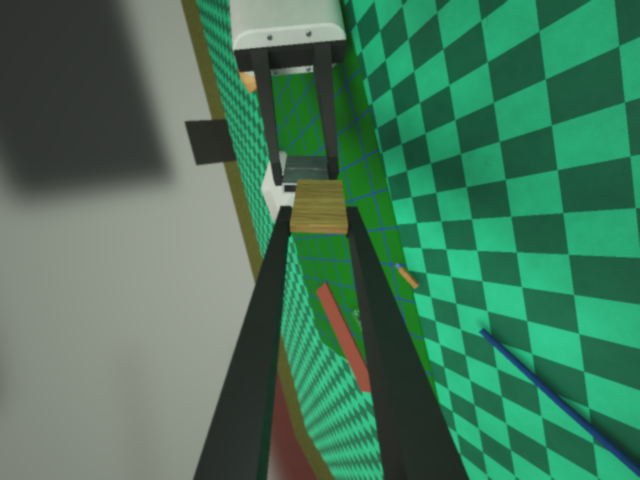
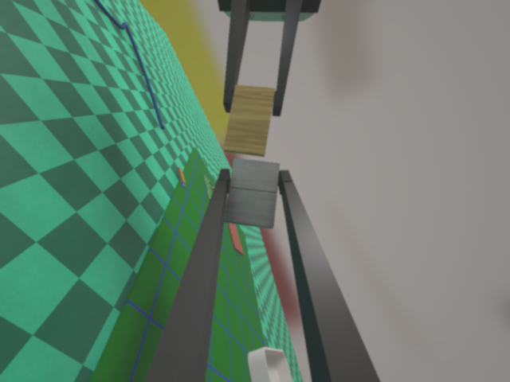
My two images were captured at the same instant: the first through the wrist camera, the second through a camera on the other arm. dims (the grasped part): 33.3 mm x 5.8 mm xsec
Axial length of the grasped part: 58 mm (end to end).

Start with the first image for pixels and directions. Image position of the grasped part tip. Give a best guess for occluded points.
[319, 183]
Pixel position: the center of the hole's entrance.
[305, 189]
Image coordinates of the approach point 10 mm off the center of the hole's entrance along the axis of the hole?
[305, 196]
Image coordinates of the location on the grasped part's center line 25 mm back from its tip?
[319, 200]
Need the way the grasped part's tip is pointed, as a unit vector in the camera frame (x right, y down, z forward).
[0.05, -0.62, 0.78]
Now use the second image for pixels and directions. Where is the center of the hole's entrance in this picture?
[256, 162]
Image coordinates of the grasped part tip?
[243, 153]
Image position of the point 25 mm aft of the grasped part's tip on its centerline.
[249, 124]
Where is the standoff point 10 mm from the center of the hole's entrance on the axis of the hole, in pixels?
[258, 151]
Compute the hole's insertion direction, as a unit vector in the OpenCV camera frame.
[-0.13, 0.97, -0.22]
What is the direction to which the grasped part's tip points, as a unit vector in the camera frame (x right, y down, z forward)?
[-0.17, 0.97, -0.16]
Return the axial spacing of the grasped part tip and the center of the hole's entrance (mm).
3.7
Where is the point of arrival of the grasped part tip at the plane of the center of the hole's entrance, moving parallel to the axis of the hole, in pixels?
[243, 157]
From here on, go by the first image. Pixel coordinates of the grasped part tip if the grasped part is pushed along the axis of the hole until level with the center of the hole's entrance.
[319, 180]
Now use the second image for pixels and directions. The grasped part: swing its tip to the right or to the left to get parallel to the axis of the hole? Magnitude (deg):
2 degrees right
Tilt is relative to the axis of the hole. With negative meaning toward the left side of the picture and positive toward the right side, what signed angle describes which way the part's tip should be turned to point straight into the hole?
+2°
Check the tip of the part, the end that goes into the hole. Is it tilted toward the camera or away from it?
Away from it
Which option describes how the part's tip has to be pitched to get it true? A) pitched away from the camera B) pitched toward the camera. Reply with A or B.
B
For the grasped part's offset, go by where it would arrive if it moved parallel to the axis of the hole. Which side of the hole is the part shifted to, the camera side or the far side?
The camera side, 6.6 mm.
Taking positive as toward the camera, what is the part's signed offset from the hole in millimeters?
+6.6 mm
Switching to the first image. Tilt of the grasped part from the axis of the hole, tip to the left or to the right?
Right
